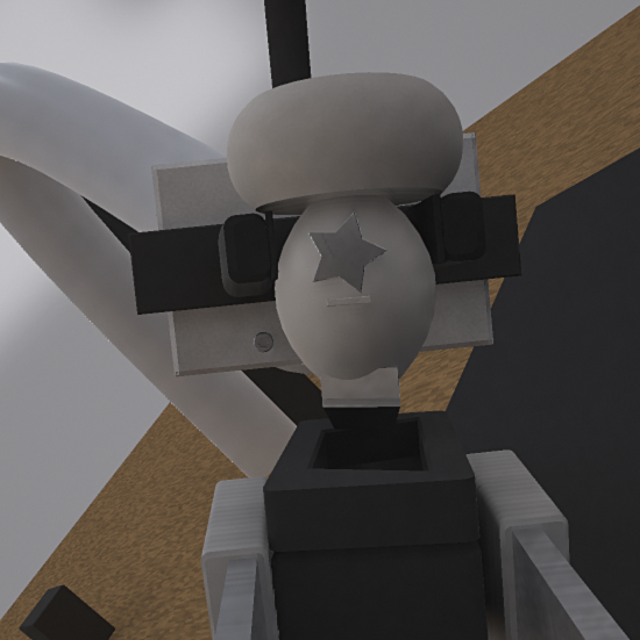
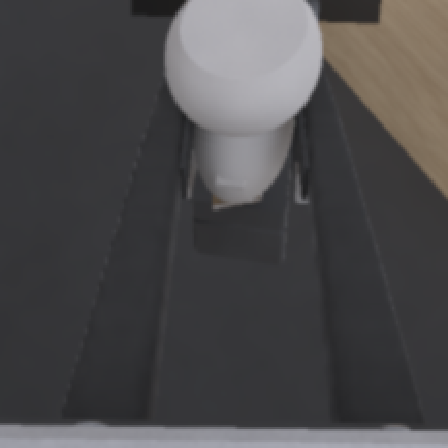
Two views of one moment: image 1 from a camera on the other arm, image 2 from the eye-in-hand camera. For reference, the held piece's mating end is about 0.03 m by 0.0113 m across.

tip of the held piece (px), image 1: (366, 416)
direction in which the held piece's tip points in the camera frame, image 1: [0.09, 0.99, 0.07]
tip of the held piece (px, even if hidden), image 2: (245, 166)
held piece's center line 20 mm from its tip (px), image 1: (355, 292)
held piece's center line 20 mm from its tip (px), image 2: (244, 112)
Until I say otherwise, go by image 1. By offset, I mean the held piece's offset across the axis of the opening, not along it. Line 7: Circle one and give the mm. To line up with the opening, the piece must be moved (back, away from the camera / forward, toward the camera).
Forward, toward the camera, 12.9 mm
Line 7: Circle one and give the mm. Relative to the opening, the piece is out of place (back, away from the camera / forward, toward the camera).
Back, away from the camera, 12.9 mm
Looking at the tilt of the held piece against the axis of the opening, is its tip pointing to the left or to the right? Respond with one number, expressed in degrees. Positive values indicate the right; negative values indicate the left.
0
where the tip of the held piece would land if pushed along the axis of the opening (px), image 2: (245, 170)
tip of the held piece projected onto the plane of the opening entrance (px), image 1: (367, 426)
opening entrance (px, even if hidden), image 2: (249, 129)
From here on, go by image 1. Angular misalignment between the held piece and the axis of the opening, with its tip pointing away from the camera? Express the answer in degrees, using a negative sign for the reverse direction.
0
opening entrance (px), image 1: (369, 443)
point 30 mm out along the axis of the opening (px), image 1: (351, 235)
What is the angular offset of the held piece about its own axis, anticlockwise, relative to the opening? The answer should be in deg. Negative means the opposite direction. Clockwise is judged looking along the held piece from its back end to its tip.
-1
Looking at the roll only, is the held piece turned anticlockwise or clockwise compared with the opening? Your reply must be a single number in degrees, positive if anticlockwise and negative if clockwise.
-1
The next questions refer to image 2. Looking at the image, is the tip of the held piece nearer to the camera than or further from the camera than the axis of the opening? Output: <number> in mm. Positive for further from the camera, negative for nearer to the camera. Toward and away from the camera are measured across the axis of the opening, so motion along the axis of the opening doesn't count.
-12.9
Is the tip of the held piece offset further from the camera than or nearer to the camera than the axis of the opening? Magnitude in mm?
12.9 mm nearer
